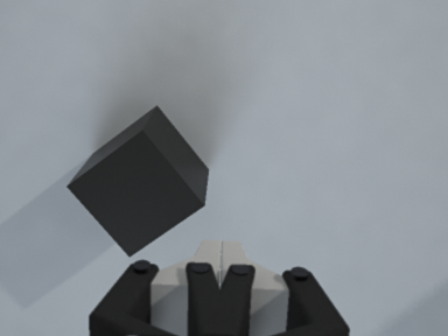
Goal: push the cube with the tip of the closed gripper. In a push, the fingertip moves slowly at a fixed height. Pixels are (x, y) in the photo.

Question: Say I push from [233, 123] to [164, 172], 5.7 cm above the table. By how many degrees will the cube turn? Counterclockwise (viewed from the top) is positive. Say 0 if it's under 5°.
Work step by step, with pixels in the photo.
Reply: In the photo, it goes mostly left.
The center of mass is at [144, 177]. Projected to the push's height, it's at [137, 191].
The push's line passes through the center of mass.
Pushing left, through the center of mass, slides it with almost no turn.
Answer: 0
